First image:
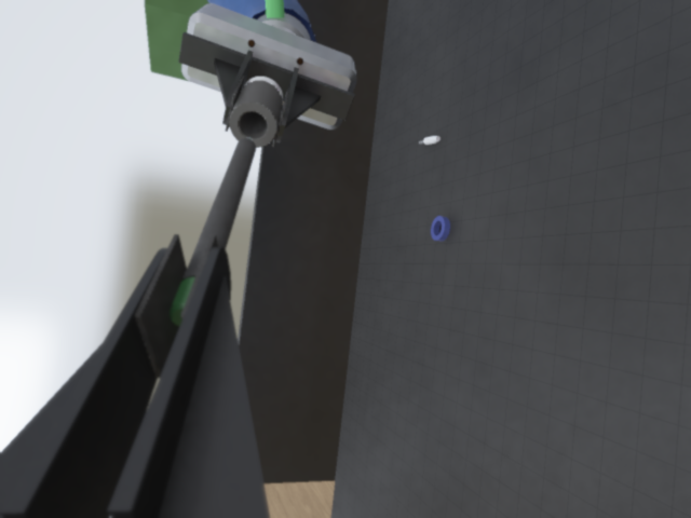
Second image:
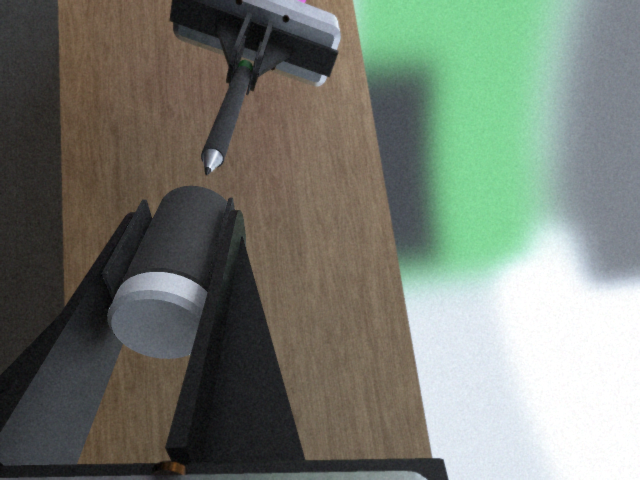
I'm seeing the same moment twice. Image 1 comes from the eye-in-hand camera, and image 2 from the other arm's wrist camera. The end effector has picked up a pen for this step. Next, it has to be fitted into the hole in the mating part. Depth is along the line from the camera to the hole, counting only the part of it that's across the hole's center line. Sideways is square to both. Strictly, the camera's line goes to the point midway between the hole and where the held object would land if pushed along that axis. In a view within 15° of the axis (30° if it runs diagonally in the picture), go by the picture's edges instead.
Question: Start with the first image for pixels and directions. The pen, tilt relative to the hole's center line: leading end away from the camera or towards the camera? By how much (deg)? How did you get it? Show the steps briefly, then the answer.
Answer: If it were straight, the pen would be seen about 24° from end-on
It's seen about 23° from end-on
Its tail end leans 24 - 23 = 1° towards the camera, so its leading end points away from the camera
Final answer: away, 1 degree
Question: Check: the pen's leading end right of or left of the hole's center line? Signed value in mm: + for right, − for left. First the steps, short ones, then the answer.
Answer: Leading end at (250, 137), hole at (253, 125)
Gap along the axis ≈ 23.4 mm
Pushed straight in, it lands at (255, 120)
Its miss has a component of 0.9 px right
Scale that way ≈ 1.92 px/mm
Offset = 0.9 / 1.92 = 0.5 mm
Final answer: 0.5
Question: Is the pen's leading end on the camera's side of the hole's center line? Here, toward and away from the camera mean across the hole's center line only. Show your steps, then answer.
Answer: The first image: leading end at (250, 137), hole at (253, 125)
The second image: leading end at (206, 174), hole at (197, 217)
Let g be the gap along the axis, d the offset away from the first image's camera, and s the offset to the right in the first image
s ≈ 0.5 mm
In the first image it looks 5.7 mm out along the axis: 0.38 g + 0.93 d = 5.7
In the second image it looks 16.6 mm out along the axis: 0.61 g - 0.69 d - 0.38 s = 16.6
Solving: g = 23.6 mm, d = -3.5 mm
Final answer: yes
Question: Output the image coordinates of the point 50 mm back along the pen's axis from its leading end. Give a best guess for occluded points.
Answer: (234, 182)
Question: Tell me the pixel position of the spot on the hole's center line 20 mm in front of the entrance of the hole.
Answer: (248, 140)
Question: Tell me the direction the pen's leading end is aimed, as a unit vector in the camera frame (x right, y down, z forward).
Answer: [-0.02, -0.59, 0.81]
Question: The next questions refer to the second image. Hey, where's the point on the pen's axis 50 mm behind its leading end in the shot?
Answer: (226, 120)
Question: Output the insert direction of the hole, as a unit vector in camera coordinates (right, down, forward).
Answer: [0.01, 0.62, -0.78]
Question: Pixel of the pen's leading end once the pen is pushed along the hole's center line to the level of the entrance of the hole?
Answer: (193, 209)
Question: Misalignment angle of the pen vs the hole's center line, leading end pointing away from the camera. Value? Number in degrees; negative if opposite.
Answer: 1
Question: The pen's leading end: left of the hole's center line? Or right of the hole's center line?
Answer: left
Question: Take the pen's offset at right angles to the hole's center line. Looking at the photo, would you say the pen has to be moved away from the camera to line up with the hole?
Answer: Yes
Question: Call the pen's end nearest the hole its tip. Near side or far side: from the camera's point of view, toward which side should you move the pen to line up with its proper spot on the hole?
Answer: Far side
